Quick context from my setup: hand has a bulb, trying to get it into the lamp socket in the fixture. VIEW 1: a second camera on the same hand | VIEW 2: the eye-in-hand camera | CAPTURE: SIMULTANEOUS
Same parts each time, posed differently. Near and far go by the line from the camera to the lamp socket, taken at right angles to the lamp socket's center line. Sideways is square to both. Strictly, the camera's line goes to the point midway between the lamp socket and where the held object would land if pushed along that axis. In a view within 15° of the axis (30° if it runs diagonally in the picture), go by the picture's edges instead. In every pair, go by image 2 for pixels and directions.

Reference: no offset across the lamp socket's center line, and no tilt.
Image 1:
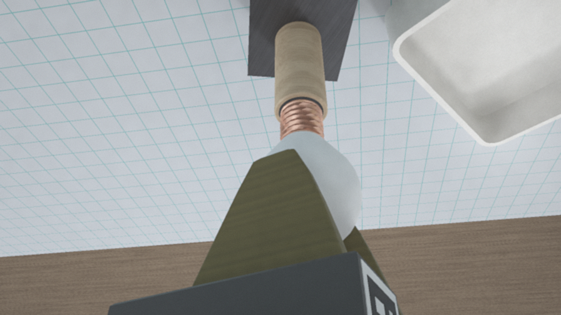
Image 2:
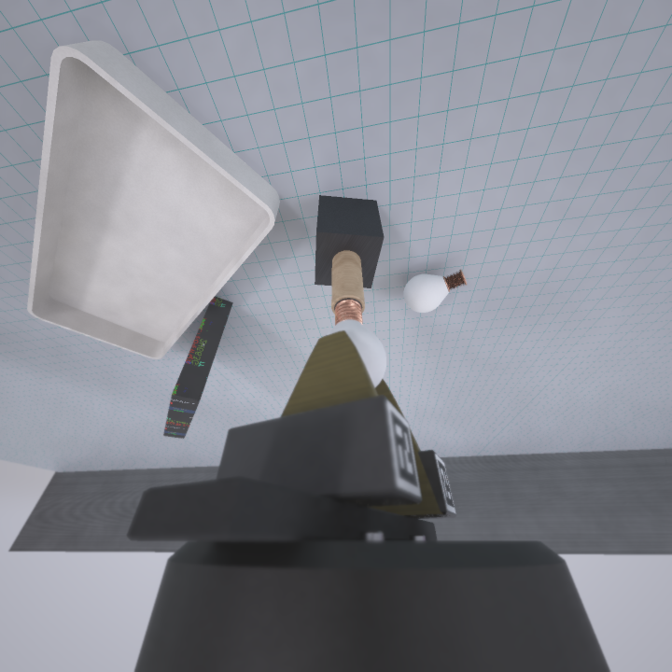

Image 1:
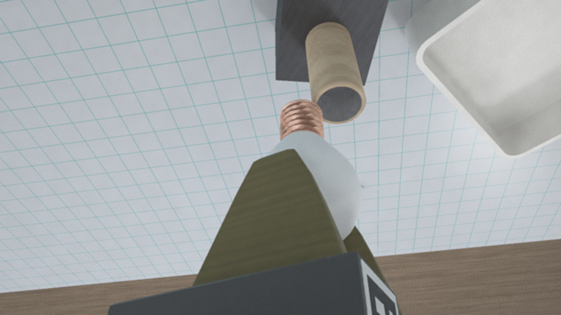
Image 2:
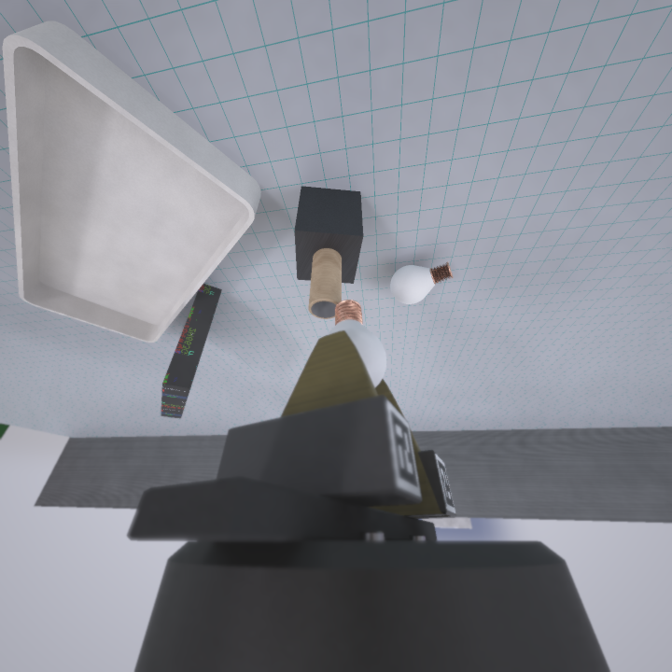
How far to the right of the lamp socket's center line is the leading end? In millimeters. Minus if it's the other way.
10.6
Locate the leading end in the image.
(348, 308)
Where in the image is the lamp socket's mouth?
(324, 309)
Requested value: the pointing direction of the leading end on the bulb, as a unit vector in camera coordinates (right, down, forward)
[0.00, -0.79, 0.62]

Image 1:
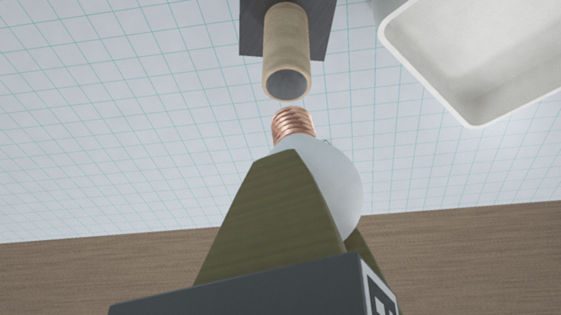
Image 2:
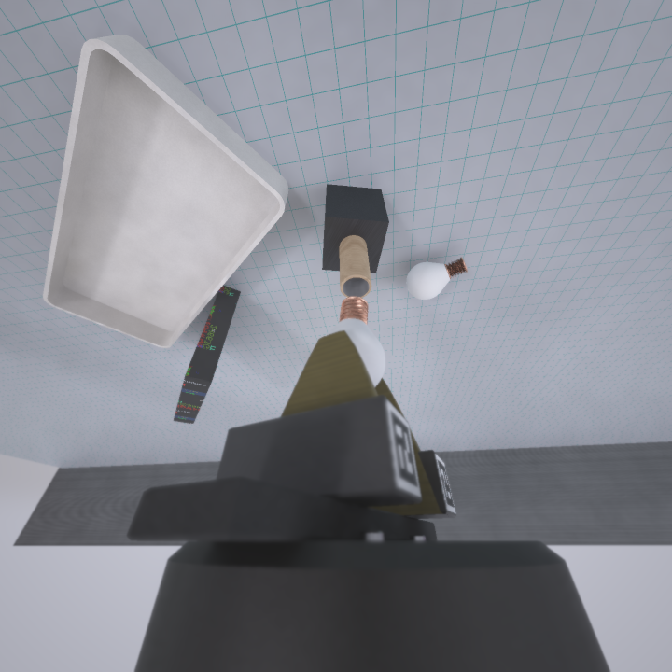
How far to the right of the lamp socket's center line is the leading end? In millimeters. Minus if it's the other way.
-0.9
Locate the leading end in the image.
(354, 304)
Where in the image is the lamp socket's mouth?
(355, 288)
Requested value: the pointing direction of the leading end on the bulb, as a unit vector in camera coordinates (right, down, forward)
[0.11, -0.85, 0.52]

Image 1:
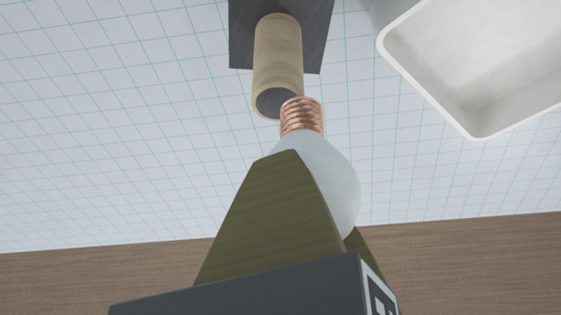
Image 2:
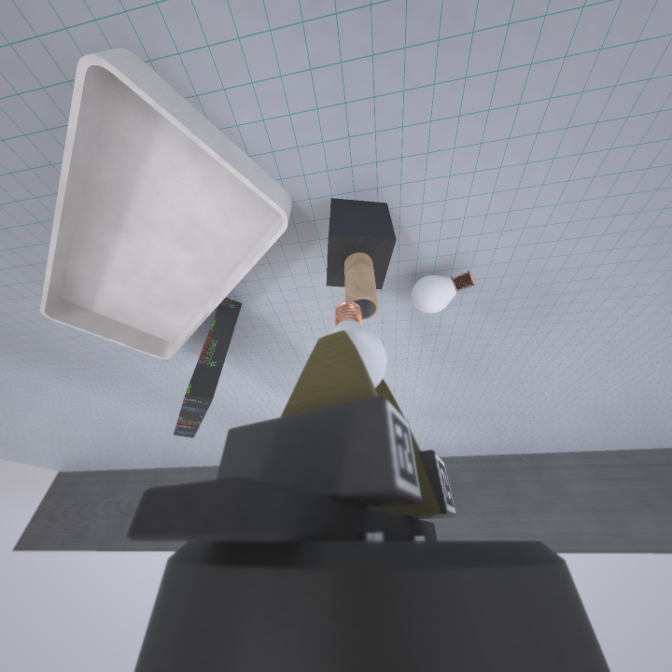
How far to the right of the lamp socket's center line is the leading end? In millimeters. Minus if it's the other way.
-6.4
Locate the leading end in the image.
(348, 310)
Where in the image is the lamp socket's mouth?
(362, 309)
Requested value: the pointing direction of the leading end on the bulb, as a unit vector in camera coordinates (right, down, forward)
[0.00, -0.75, 0.66]

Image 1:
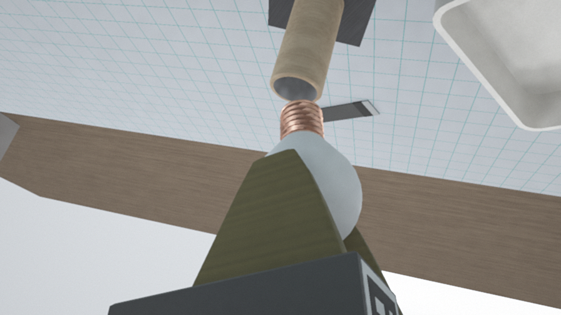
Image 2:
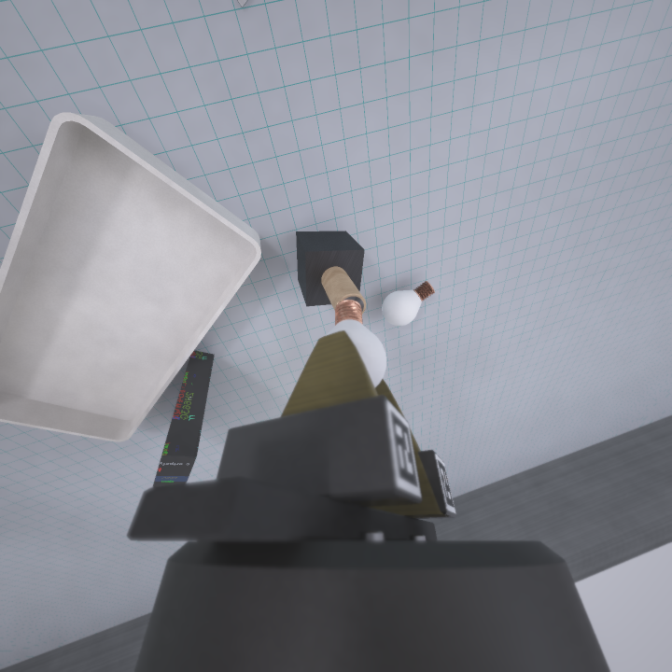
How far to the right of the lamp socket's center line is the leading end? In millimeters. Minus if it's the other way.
-1.2
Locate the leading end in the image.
(348, 308)
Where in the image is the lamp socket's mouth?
(351, 308)
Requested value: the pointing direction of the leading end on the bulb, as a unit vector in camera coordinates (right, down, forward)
[0.00, -0.79, 0.62]
